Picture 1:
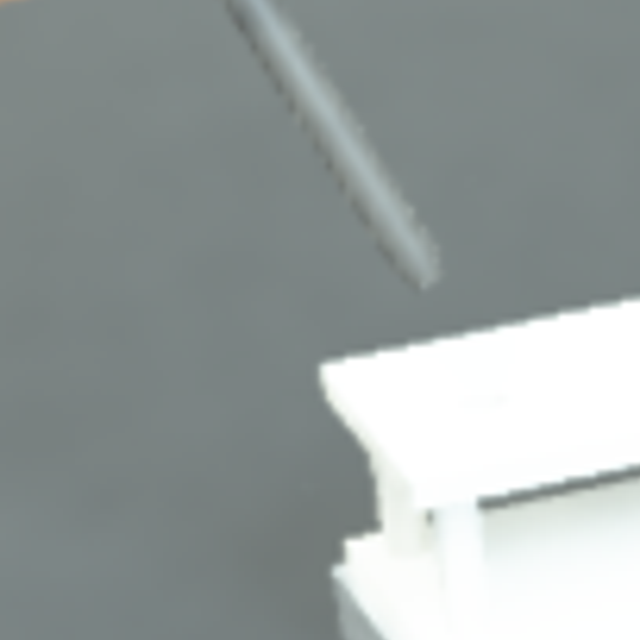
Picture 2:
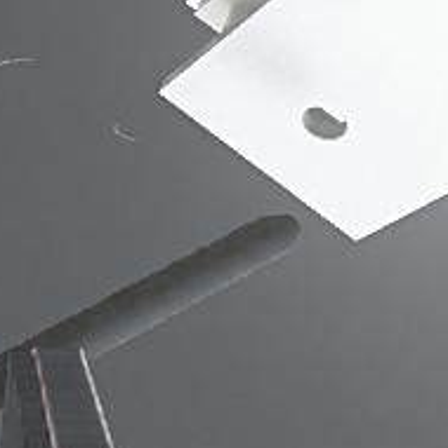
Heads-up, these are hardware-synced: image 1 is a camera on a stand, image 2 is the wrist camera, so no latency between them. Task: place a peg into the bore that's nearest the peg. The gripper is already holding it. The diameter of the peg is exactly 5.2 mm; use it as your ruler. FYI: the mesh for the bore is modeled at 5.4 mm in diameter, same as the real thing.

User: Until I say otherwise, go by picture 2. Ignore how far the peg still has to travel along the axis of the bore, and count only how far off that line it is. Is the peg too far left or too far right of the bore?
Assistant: left
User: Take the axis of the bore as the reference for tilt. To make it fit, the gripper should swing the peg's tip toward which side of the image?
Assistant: Left
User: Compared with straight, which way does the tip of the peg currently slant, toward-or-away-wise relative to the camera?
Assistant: Toward the camera
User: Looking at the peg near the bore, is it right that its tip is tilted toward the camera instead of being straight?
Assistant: Yes
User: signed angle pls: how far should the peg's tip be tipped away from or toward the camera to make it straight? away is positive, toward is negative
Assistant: +3°
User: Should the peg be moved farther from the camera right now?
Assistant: No
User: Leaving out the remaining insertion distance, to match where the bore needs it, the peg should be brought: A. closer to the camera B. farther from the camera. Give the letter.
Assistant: A
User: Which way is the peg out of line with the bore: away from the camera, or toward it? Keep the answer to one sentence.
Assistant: It is out of line away from the camera.
